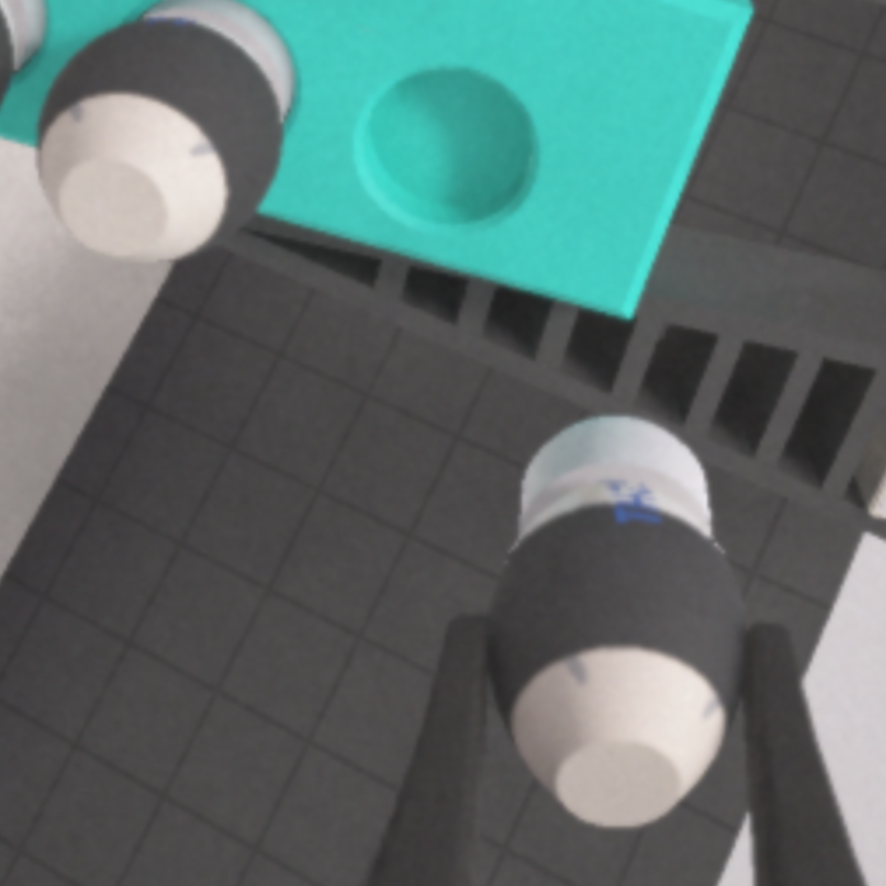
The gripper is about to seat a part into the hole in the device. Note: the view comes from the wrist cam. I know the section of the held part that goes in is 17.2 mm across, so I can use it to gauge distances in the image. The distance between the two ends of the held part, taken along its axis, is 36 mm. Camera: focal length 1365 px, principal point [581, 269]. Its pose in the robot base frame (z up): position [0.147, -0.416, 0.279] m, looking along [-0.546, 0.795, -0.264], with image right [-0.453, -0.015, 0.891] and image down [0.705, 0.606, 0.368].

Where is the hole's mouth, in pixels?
[446, 152]

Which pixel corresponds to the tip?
[614, 481]

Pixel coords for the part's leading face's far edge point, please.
[605, 542]

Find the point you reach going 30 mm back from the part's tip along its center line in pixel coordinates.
[617, 723]

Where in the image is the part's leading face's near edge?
[622, 416]

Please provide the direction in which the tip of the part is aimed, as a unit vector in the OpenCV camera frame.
[0.01, -0.47, 0.88]

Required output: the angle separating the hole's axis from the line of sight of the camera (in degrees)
24°

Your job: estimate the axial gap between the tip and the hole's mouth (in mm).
27.0 mm

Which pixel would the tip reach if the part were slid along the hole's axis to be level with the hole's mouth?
[611, 334]

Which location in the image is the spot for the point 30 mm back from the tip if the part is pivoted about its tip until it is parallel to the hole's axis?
[617, 723]

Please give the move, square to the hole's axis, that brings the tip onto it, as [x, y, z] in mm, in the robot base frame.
[-0.3, -19.8, -20.1]

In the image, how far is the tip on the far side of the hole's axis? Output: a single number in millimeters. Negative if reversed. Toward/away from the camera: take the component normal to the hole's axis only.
20.3

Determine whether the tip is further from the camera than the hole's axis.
Yes

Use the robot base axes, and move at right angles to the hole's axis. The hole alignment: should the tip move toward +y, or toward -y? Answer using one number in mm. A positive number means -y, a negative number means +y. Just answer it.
19.8

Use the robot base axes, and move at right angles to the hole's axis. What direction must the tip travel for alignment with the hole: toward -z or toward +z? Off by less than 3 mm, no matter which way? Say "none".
-z

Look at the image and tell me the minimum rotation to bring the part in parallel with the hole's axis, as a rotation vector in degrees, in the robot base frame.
[0, 0, 0]
